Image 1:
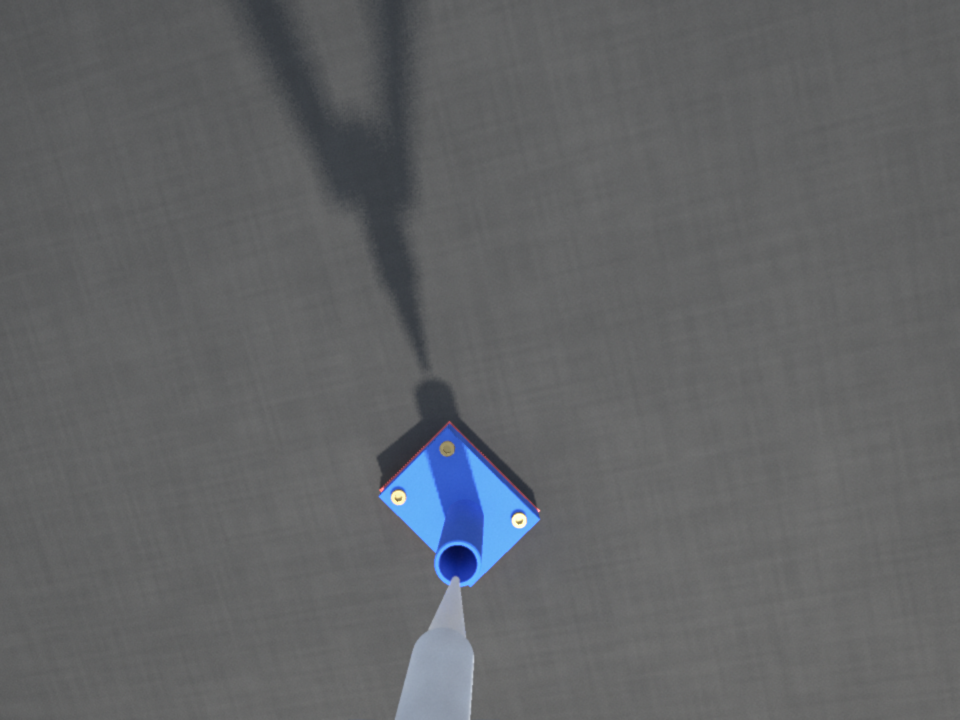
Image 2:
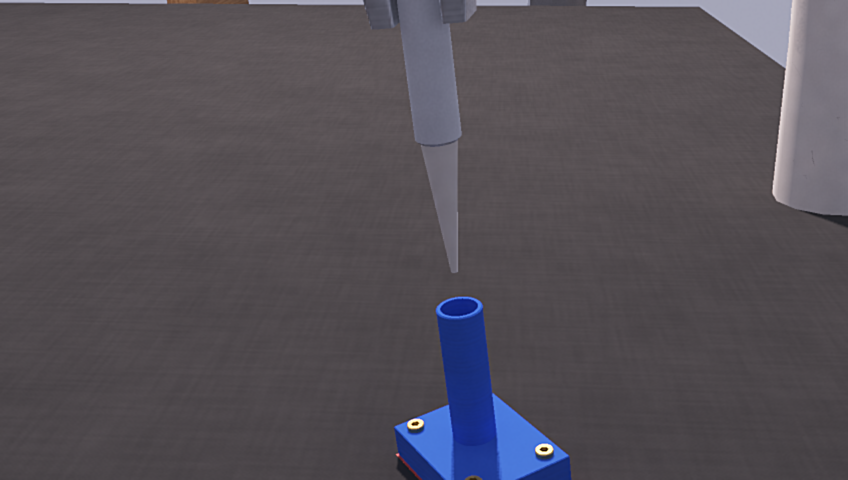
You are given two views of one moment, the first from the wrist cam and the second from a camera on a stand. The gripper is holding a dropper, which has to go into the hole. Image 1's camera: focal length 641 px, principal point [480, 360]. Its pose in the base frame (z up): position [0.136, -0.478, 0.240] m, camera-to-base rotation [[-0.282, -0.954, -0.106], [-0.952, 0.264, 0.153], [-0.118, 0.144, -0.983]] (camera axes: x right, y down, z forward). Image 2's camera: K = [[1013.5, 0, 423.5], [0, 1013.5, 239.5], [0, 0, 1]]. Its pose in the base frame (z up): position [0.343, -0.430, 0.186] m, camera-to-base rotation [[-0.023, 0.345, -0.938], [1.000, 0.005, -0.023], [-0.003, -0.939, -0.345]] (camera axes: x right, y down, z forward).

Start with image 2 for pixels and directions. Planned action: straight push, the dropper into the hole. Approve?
Yes. It's lined up and straight, so slide it straight in.
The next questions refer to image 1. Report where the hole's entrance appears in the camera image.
[457, 563]
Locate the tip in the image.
[455, 580]
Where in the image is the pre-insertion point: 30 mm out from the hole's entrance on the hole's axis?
[451, 607]
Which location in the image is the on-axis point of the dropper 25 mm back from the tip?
[449, 620]
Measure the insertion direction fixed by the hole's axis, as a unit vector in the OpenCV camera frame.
[0.02, -0.05, 1.00]
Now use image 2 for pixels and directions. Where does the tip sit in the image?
[454, 271]
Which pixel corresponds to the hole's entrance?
[459, 307]
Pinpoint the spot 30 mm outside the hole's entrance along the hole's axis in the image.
[448, 217]
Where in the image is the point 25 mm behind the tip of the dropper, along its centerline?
[445, 194]
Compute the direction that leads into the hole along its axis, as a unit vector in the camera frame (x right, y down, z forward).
[0.12, 0.91, 0.40]
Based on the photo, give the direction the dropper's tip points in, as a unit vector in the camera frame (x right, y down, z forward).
[0.12, 0.91, 0.40]
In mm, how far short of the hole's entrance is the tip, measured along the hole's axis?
12.2 mm
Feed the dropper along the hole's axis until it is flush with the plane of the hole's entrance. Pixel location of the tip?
[458, 307]
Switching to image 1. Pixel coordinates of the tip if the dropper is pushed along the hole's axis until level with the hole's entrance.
[458, 564]
